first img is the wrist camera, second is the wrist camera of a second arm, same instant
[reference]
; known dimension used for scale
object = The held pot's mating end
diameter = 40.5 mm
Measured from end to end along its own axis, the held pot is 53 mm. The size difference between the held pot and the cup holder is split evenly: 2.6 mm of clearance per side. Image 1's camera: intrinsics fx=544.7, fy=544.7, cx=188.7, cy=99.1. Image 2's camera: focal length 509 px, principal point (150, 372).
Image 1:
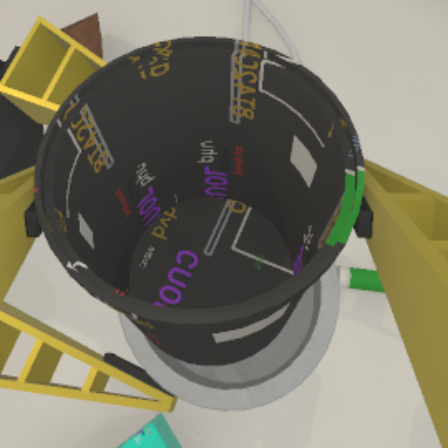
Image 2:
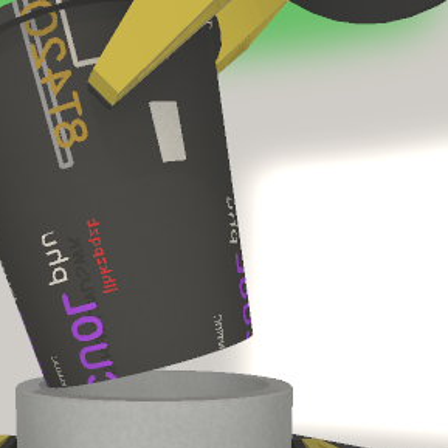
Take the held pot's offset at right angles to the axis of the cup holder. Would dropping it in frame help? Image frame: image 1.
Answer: Yes
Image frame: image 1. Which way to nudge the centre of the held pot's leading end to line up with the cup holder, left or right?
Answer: Right
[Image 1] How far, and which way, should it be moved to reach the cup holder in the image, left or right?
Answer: 3.1 mm right
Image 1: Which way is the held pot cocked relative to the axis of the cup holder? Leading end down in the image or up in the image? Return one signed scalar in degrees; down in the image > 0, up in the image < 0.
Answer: 14
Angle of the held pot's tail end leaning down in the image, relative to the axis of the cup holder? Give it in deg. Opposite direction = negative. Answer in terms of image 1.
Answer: -14
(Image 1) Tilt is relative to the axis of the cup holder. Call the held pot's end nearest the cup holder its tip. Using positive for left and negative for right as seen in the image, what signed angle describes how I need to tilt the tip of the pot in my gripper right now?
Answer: -3°
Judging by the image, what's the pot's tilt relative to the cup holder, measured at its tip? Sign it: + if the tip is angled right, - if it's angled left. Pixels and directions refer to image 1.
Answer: -3°
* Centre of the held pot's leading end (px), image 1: (210, 272)
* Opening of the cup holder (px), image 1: (225, 283)
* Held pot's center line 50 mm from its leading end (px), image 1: (196, 163)
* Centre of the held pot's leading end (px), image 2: (149, 357)
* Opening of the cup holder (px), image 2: (153, 381)
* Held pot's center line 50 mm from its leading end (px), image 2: (82, 93)
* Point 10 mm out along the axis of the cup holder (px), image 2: (153, 332)
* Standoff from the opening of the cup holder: 0.0051 m
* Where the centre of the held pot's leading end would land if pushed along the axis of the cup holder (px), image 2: (149, 383)
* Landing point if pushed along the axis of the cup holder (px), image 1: (212, 275)
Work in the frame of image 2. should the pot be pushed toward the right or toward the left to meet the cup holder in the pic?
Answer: toward the right
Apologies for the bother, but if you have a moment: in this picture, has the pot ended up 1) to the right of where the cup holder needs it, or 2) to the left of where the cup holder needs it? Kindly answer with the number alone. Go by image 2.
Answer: 2
